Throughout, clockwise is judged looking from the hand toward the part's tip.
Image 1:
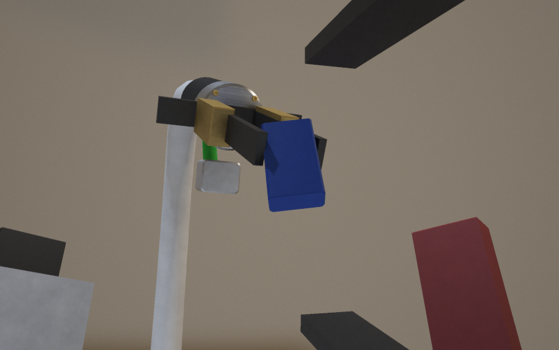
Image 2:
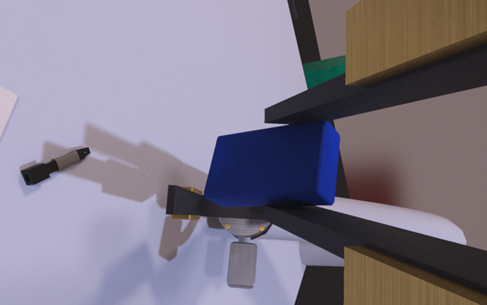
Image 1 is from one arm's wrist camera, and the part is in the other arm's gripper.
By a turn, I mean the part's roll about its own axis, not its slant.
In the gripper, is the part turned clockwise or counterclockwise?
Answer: Clockwise
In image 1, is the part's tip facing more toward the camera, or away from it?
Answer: Toward
